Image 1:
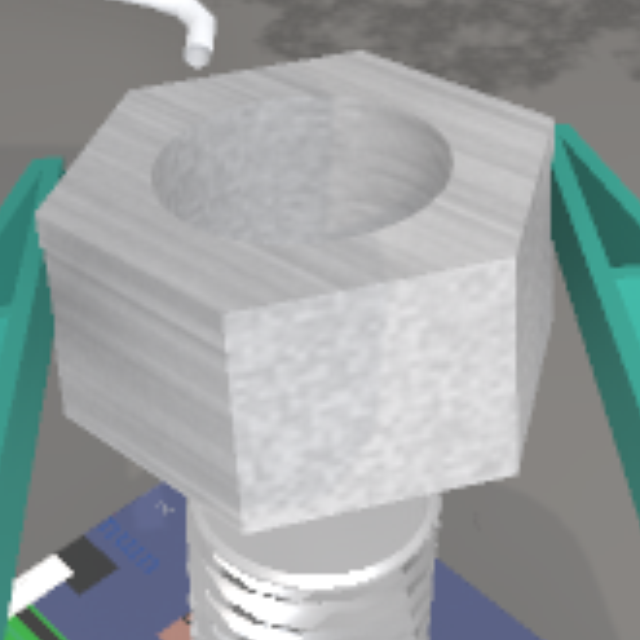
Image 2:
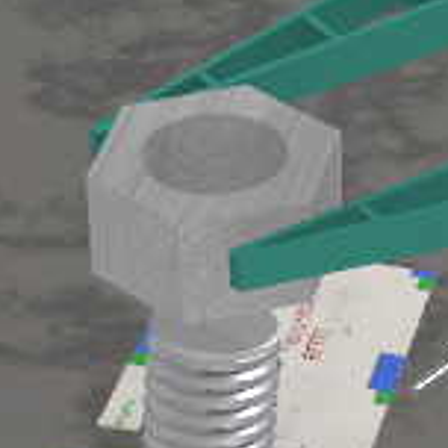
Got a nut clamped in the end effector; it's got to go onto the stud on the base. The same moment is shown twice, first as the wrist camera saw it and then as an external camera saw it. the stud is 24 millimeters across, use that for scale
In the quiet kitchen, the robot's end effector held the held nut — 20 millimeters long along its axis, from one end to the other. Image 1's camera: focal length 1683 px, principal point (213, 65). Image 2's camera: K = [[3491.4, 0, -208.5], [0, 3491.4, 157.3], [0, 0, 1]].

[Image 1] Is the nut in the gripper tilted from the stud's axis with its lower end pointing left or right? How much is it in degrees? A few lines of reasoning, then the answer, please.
Lower end at (315, 367)
20 mm back along its center line: (301, 168)
If it were straight, that would be at (318, 186)
The difference has a component of 18.0 px left
At about 12.23 px/mm, that's 18.0 / 12.23 = 1.5 mm
Its top leans asin(1.5 / 20) = 4° that way, so its lower end points right
=> 4° right
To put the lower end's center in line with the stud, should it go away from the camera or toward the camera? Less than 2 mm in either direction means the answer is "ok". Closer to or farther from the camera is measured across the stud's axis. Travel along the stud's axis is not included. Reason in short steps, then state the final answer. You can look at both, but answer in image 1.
Image 1: lower end at (315, 367), stud at (312, 482)
Image 2: lower end at (217, 252), stud at (215, 322)
Let g be the gap along the axis, d the offset away from image 1's camera, and s the offset to the right in image 1
s ≈ 0.0 mm
In image 1 it looks 9.7 mm out along the axis: 0.68 g + 0.73 d = 9.7
In image 2 it looks 12.1 mm out along the axis: 0.88 g - 0.24 d + 0.42 s = 12.1
Solving: g = 13.9 mm, d = 0.4 mm
=> ok
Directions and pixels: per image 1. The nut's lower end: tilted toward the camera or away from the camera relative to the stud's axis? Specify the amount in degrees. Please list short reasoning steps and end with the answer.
Lower end at (315, 367)
20 mm back along its center line: (301, 168)
If it were straight, that would be at (318, 186)
The difference has a component of 19.2 px away from the camera
At about 7.36 px/mm, that's 19.2 / 7.36 = 2.6 mm
Its top leans asin(2.6 / 20) = 7° that way, so its lower end points toward the camera
=> 7° toward
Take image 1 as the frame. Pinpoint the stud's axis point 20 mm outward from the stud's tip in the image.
(316, 318)
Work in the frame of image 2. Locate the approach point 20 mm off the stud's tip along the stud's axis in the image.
(221, 220)
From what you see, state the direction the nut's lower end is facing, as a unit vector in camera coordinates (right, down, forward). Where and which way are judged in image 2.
[0.09, 0.83, 0.54]
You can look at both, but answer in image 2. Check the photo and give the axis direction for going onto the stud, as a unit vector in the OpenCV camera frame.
[0.00, 0.90, 0.44]
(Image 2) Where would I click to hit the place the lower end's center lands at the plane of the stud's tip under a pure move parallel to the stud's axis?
(213, 322)
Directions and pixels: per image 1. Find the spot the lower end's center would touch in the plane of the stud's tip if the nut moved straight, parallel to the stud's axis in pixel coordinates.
(312, 479)
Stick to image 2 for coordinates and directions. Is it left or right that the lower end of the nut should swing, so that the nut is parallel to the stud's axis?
left
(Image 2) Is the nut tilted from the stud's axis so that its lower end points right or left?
right
